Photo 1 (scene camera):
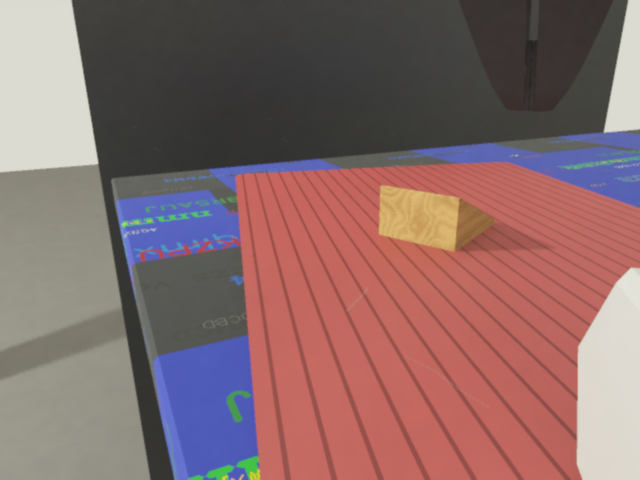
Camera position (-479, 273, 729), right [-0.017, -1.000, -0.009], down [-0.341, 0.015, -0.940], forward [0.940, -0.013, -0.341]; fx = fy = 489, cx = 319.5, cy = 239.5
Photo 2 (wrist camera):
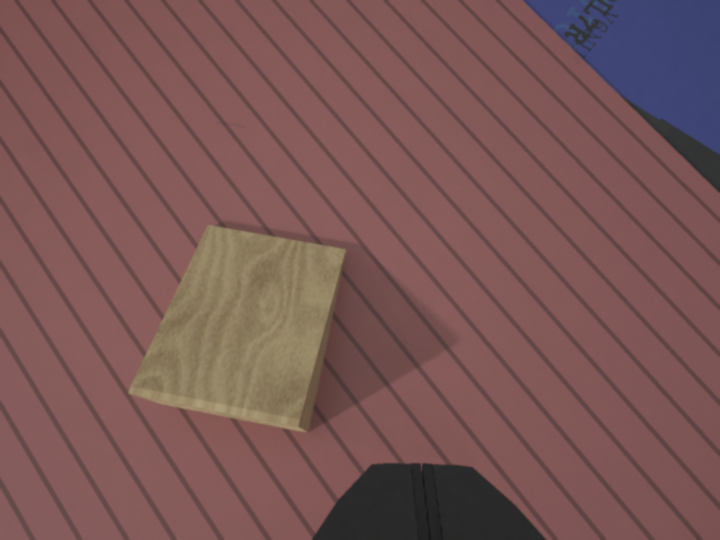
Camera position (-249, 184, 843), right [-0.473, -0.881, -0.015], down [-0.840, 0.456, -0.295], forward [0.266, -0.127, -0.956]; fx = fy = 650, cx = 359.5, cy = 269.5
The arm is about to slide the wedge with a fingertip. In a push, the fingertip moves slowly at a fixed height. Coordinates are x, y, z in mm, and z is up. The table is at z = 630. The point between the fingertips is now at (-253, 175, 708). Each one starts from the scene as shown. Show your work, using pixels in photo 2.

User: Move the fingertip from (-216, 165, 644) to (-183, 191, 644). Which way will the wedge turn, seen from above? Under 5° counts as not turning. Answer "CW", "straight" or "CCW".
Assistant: Center of mass: (245, 344)
Path: (374, 343) to (252, 292)
Looking along the push, its line passes 16 mm right of the center of mass.
Pushing on the right turns it counterclockwise.
Answer: CCW

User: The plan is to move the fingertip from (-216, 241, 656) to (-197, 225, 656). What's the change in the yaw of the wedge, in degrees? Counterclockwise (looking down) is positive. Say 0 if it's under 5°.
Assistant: Center of mass: (245, 344)
Path: (133, 465) to (158, 377)
Looking along the push, its line passes 19 mm left of the center of mass.
Pushing on the left turns it clockwise.
Answer: -6
